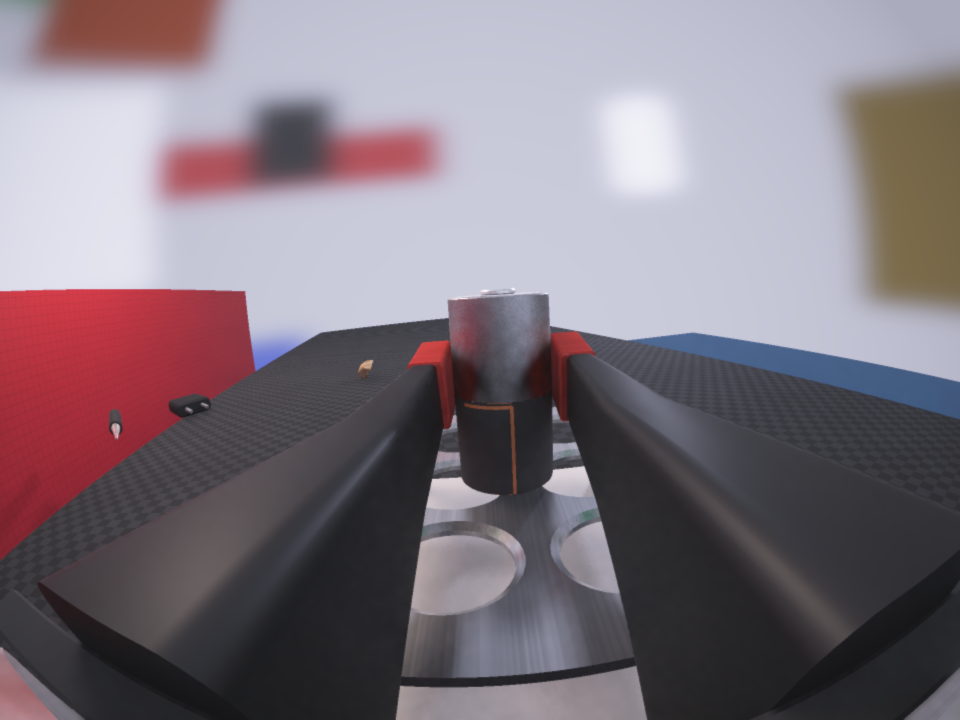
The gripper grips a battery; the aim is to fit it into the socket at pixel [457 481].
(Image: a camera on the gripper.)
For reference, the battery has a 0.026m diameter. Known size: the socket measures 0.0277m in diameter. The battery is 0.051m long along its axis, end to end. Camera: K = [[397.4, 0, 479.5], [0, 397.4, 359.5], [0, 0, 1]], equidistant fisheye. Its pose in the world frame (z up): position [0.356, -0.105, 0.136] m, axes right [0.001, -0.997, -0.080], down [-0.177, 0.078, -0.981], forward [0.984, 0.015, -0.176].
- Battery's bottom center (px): (507, 473)
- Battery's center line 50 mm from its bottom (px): (497, 294)
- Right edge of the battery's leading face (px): (551, 469)
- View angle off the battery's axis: 63°
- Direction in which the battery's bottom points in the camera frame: [0.06, 0.98, 0.18]
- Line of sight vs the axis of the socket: 63°
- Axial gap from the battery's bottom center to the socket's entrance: 1.8 mm
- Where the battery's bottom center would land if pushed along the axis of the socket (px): (507, 479)
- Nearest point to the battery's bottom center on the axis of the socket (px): (457, 475)
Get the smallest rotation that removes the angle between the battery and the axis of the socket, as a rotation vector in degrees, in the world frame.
[-1, 0, 0]
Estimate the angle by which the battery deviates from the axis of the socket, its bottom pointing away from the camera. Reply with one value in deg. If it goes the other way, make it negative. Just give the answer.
0
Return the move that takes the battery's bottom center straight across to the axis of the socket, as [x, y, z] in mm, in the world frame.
[0.8, 14.3, 0.0]
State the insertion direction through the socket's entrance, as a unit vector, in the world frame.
[0.00, 0.00, -1.00]
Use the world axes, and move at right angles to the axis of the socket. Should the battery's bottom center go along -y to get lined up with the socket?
No
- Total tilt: 1°
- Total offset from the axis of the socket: 14.3 mm
